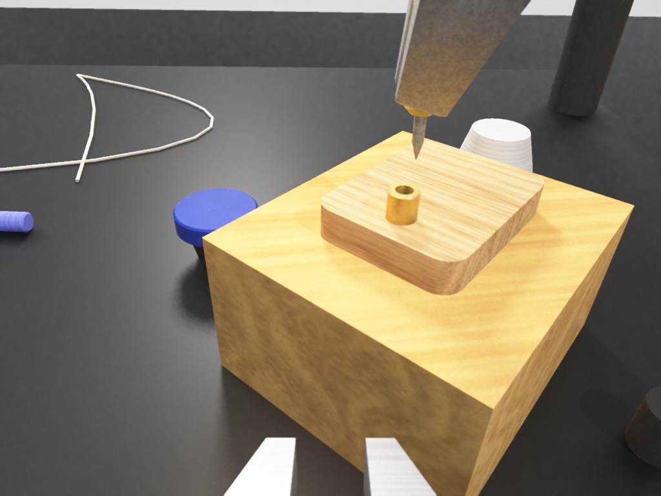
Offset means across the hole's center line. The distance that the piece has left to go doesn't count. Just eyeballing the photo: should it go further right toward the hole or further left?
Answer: It should go further left.
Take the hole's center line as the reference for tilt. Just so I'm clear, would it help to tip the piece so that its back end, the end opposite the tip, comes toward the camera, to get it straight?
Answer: Yes
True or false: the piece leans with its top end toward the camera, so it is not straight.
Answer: False
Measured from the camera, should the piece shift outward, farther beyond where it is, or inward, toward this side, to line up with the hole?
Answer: Inward
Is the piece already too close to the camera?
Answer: No
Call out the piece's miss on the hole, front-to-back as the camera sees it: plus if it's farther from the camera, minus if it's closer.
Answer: +11 mm
